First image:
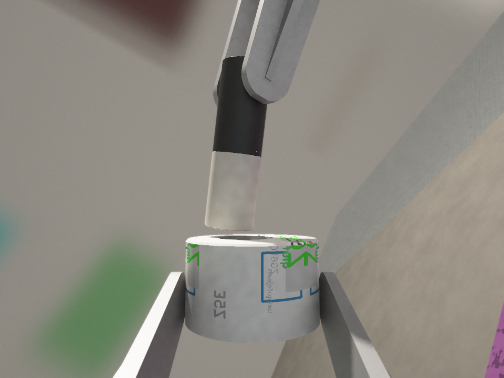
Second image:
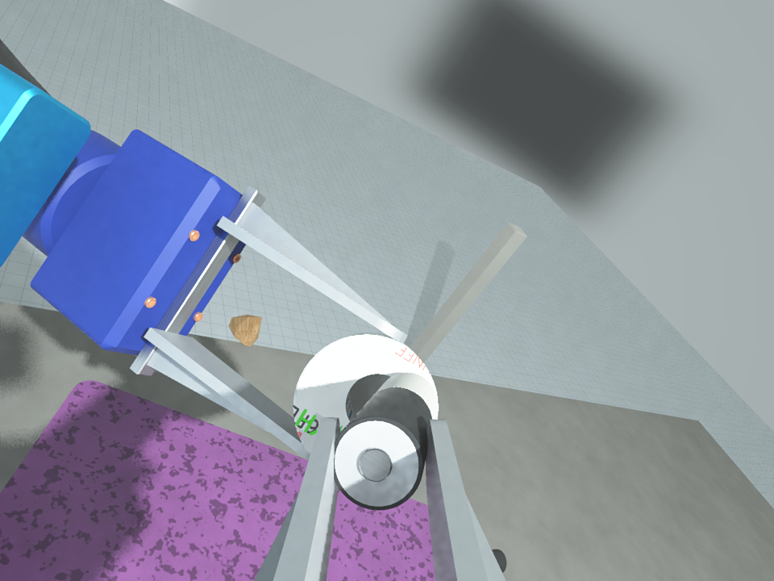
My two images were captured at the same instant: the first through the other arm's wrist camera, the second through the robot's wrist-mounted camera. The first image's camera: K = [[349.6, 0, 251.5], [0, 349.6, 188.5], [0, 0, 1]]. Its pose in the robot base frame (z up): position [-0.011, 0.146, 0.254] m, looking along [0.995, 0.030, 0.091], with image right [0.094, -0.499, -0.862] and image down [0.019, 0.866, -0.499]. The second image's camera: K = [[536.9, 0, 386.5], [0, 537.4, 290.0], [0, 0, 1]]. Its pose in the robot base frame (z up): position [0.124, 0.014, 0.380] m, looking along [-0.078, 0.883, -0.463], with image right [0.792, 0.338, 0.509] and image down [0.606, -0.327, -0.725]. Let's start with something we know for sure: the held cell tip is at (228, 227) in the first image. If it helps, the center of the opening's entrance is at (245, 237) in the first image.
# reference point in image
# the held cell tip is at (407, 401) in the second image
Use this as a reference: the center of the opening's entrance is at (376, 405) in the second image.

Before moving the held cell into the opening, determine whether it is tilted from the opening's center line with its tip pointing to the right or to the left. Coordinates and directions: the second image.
right
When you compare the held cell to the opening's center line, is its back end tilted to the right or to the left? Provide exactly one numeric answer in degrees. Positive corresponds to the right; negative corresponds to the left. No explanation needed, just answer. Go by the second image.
-8
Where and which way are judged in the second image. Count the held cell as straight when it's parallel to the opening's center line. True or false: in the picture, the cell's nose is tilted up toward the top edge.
True
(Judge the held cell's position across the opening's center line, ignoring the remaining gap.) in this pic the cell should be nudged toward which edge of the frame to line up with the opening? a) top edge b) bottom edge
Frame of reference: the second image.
b
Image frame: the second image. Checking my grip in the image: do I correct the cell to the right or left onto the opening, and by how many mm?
Left, 10.8 mm
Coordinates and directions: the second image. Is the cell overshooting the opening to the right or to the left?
right
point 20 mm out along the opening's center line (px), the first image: (245, 188)
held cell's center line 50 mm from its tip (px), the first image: (241, 111)
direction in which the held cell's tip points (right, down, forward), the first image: [-0.11, 0.99, 0.03]
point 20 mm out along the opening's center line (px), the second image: (376, 415)
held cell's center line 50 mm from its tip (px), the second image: (388, 439)
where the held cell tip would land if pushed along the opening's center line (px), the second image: (407, 400)
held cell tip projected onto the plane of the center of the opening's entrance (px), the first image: (228, 236)
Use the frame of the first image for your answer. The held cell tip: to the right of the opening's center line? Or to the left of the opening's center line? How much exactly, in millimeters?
left, 6.9 mm
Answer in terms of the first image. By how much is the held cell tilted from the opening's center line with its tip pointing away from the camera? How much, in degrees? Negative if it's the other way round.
6
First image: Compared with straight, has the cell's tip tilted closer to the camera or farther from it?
Farther from the camera.
